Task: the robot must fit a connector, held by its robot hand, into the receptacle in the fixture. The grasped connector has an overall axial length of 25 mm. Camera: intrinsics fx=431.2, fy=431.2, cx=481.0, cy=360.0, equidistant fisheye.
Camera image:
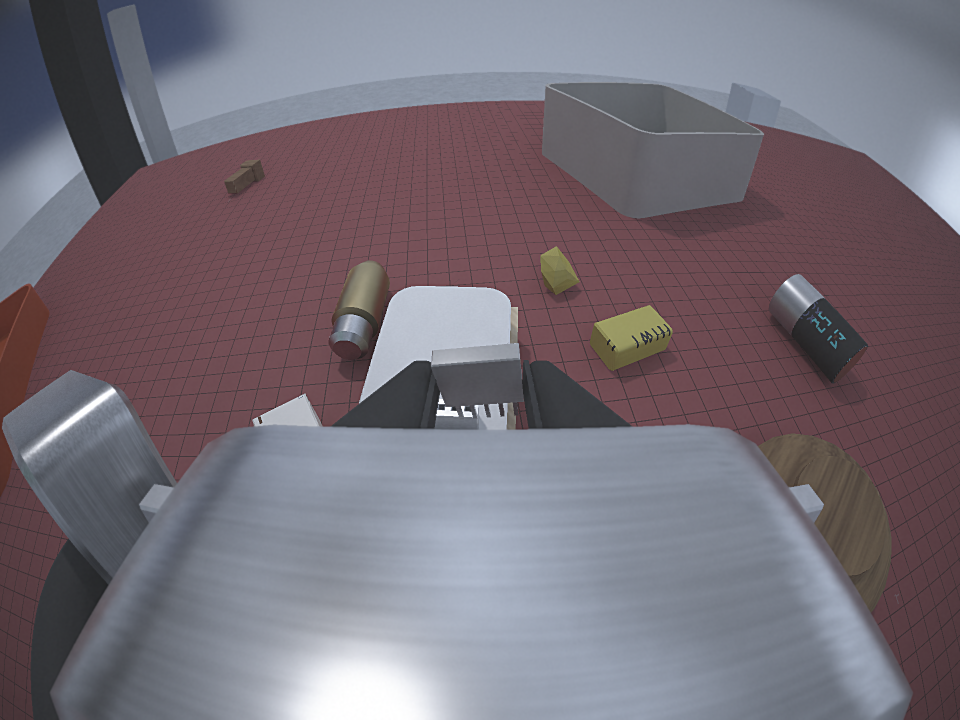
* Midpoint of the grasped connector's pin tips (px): (488, 415)
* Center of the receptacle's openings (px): (441, 407)
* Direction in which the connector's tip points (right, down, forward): [0.13, 0.61, 0.78]
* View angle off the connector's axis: 31°
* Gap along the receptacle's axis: 1.0 mm
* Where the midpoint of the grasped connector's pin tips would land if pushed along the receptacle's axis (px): (488, 418)
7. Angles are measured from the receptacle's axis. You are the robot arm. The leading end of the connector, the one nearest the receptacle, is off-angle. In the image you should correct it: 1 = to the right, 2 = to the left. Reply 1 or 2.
2
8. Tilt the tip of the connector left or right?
Left
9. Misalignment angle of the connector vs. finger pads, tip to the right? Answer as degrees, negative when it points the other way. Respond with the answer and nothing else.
8
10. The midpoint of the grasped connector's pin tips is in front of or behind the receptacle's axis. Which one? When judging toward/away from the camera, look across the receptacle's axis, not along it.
In front
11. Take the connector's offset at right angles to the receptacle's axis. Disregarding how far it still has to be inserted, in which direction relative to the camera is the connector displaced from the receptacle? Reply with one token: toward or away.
toward
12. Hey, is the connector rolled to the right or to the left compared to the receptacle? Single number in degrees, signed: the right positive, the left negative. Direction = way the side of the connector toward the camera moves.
4
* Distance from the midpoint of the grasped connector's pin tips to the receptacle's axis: 12.9 mm
